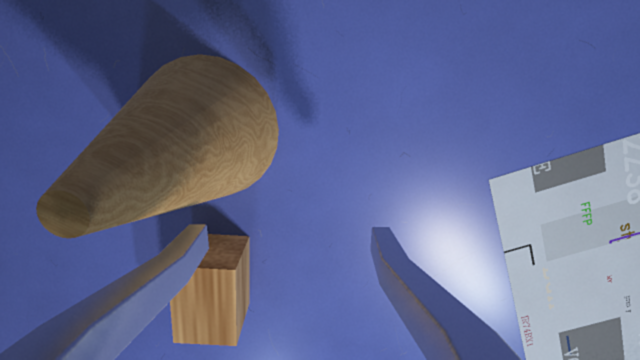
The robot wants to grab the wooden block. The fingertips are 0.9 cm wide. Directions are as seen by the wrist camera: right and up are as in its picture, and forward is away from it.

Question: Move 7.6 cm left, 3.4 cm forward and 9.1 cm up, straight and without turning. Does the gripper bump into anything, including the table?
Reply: Yes
